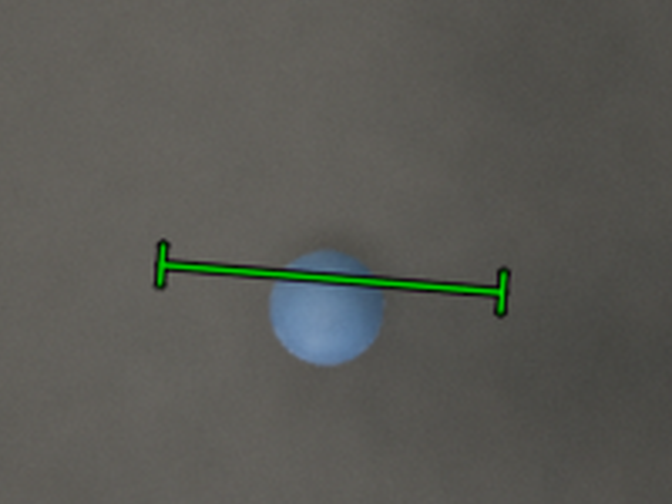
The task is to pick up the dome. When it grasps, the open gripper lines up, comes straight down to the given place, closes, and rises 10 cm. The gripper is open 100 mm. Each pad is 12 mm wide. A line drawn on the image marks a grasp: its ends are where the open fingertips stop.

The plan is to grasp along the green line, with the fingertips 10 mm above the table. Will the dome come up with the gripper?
No
